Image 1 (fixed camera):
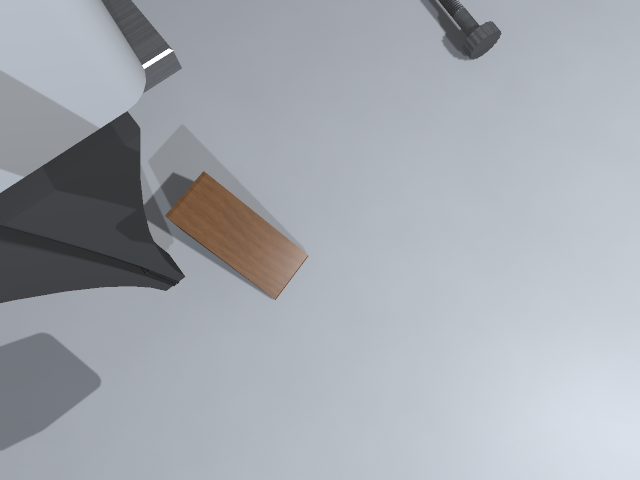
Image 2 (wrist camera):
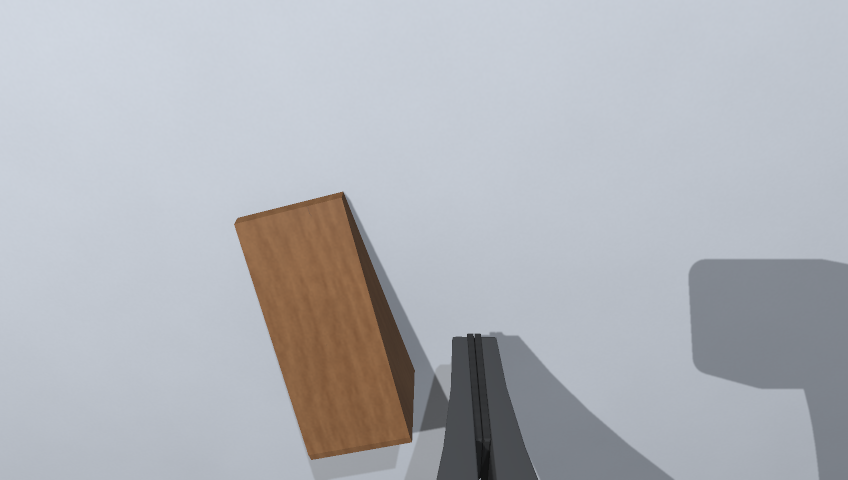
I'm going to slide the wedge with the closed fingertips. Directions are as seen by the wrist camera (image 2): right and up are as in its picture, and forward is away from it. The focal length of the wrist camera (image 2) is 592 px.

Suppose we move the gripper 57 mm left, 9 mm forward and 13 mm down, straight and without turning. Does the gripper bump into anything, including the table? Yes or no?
Yes

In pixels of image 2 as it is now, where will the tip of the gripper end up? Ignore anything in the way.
(254, 396)

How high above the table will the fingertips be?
12 mm
